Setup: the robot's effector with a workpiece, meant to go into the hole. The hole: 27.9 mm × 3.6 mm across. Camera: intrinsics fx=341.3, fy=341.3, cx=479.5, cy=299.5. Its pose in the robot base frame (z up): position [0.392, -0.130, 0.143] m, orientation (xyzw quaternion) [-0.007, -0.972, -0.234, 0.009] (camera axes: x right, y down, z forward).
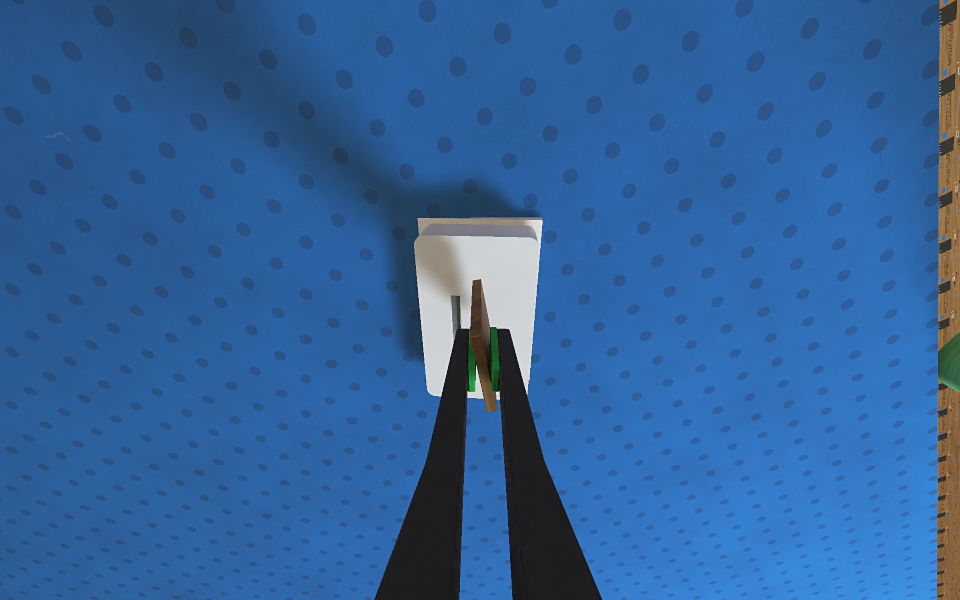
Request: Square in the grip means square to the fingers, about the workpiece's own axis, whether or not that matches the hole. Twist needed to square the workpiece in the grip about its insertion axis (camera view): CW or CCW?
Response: CW

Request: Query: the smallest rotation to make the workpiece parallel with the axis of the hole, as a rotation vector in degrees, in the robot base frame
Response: [0, 4, 0]

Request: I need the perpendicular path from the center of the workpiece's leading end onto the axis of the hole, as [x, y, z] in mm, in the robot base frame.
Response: [12.1, 12.7, -1.1]

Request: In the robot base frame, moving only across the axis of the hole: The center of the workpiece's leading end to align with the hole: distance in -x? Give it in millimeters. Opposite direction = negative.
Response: -12.1

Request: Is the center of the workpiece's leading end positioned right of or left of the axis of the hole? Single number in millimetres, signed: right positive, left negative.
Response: 9.5

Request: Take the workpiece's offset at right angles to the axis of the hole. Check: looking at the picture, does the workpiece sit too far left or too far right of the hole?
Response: Too far right

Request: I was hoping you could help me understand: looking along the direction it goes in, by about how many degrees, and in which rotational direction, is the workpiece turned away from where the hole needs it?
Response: 10.0° counterclockwise

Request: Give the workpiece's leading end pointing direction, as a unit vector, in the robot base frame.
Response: [-0.02, 0.00, -1.00]

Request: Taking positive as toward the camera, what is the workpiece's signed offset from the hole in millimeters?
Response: +14.8 mm

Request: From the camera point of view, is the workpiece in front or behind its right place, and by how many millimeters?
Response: In front, 14.8 mm

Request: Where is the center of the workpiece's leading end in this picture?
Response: (483, 312)

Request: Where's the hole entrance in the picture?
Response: (456, 325)

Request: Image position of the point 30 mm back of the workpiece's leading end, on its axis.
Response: (484, 361)

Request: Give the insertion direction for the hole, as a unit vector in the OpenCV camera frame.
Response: [0.07, -0.45, 0.89]

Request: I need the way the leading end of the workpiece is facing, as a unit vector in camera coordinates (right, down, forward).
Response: [0.00, -0.46, 0.89]

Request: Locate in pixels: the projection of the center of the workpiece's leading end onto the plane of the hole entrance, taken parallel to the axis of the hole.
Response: (484, 299)
